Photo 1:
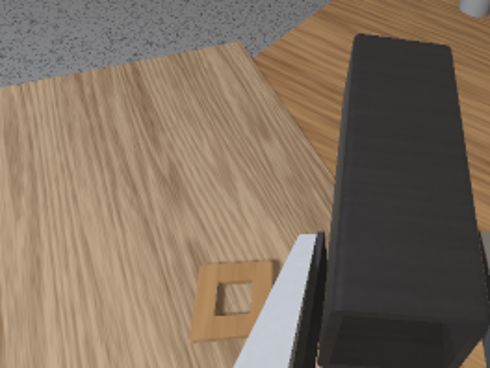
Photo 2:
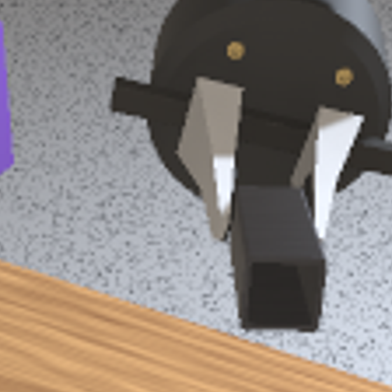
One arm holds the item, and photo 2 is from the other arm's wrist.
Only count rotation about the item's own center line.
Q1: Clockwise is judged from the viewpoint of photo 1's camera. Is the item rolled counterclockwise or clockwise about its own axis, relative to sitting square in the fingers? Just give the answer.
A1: clockwise
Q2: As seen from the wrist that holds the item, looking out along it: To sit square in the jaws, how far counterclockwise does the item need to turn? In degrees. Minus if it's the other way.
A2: 11
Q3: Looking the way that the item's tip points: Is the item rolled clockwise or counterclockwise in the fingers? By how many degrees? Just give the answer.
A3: clockwise, 11°
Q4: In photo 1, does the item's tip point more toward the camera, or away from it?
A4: away
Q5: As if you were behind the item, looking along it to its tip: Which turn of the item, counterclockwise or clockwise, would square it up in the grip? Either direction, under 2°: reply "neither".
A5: counterclockwise
